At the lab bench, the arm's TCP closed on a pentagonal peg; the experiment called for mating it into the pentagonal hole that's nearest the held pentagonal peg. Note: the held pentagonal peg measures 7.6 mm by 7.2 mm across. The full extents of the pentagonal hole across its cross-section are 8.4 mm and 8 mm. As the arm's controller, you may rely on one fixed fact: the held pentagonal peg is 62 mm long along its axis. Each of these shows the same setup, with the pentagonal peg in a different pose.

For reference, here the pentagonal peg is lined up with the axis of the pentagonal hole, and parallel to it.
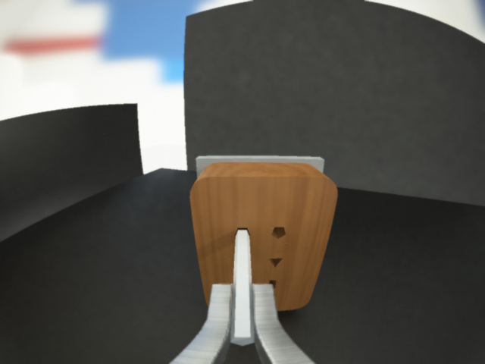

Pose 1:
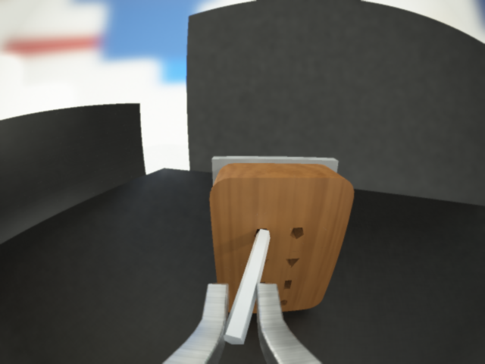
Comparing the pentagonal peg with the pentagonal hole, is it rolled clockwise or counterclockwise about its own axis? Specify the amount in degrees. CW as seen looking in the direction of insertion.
7 deg clockwise
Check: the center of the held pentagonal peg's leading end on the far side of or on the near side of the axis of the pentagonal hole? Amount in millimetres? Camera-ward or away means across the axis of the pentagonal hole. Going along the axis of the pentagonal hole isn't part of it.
1 mm to the near side
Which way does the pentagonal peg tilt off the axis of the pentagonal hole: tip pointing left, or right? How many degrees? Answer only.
14 deg right
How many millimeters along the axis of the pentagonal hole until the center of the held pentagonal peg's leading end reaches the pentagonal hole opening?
2 mm

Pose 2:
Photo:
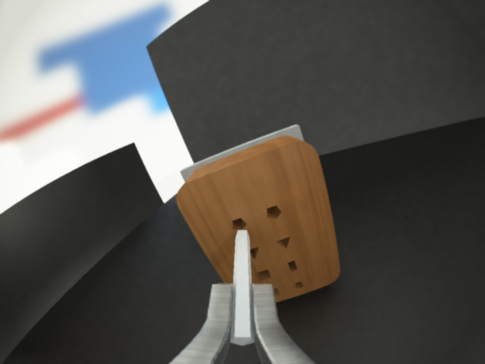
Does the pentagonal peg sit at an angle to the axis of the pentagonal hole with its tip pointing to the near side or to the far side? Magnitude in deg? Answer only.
0 deg
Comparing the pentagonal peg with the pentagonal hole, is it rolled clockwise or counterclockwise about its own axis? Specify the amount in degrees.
21 deg clockwise
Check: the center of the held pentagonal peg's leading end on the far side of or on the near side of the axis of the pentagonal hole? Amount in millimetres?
4 mm to the far side
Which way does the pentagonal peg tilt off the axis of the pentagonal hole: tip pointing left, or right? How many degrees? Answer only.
0 deg
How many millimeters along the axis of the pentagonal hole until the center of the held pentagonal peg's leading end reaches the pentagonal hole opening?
4 mm
